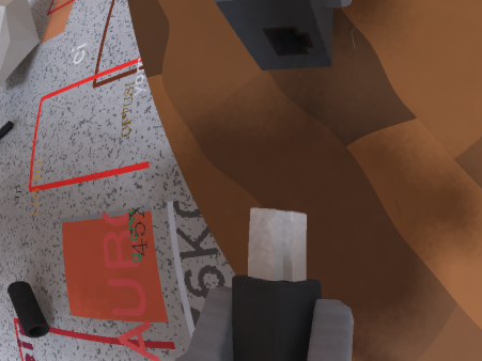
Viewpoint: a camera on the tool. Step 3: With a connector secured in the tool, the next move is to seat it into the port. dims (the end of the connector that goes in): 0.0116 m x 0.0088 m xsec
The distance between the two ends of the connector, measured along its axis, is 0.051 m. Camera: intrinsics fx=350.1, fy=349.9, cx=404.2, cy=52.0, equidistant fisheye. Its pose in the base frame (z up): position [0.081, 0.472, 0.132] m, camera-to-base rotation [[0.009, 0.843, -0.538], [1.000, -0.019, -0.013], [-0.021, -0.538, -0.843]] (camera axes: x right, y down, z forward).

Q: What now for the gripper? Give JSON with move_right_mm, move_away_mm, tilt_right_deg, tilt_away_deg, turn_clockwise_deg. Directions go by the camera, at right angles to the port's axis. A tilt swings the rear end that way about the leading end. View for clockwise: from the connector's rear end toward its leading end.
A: {"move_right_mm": -0.2, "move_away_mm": 2.6, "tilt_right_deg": 3, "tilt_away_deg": 1, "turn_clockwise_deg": 19}

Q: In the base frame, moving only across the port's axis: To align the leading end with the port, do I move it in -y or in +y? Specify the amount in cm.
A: 0.11 cm -y

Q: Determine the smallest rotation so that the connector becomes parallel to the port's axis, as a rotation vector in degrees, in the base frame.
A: [0, 2, 3]

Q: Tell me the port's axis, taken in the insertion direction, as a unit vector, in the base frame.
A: [-1.00, -0.07, 0.06]

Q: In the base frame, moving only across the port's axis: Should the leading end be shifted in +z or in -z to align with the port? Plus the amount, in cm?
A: 0.23 cm -z

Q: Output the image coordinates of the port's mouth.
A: [286, 41]

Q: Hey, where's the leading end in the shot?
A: [279, 211]

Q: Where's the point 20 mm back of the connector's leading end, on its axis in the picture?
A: [277, 300]

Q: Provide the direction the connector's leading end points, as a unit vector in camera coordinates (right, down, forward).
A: [-0.03, -0.86, 0.51]

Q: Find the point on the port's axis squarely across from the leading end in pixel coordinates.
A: [278, 212]

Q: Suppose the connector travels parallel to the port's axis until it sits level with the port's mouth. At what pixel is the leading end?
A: [287, 37]
